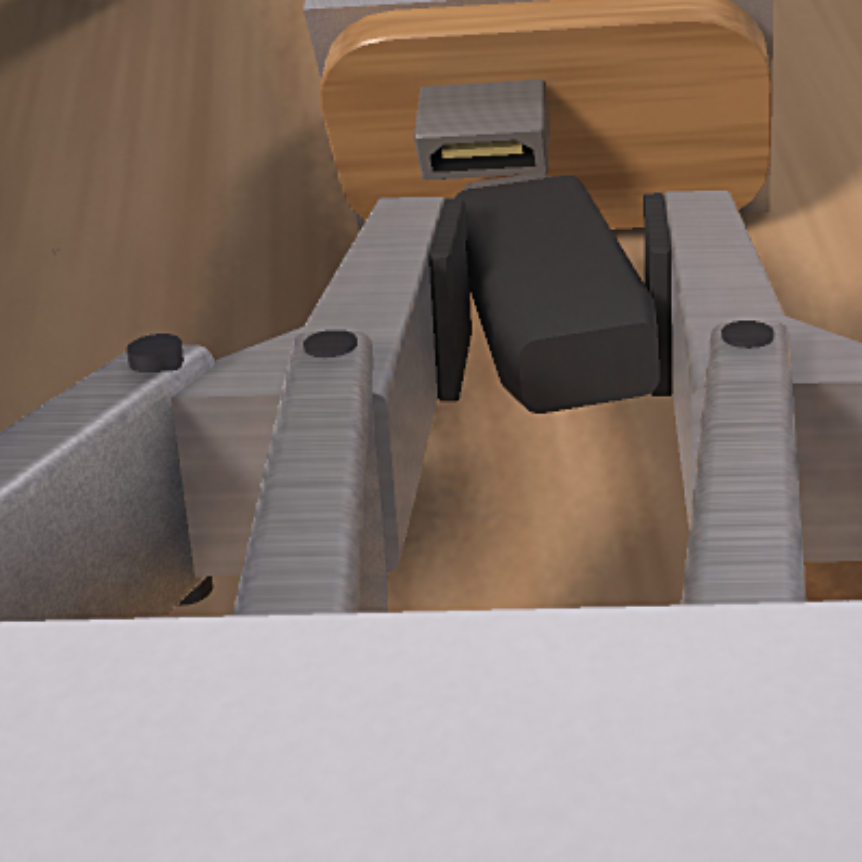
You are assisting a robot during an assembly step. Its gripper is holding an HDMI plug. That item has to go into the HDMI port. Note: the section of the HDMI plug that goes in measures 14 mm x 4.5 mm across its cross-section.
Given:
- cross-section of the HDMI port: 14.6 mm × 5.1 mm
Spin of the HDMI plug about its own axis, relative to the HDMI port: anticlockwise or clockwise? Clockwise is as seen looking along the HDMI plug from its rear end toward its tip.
clockwise
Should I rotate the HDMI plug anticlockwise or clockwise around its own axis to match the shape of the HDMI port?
anticlockwise
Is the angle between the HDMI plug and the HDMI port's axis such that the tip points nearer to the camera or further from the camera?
further
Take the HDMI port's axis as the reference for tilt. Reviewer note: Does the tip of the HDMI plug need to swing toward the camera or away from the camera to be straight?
The tip needs to swing 22° toward the camera.
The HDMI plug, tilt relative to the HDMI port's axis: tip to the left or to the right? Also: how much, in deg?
left, 10°
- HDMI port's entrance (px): [482, 155]
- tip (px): [508, 191]
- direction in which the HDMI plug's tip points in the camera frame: [-0.23, -0.35, 0.91]
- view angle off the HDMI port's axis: 41°
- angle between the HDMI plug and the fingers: 13°
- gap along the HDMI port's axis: 9.2 mm
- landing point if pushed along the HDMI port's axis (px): [510, 147]
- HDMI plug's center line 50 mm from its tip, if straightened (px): [491, 505]
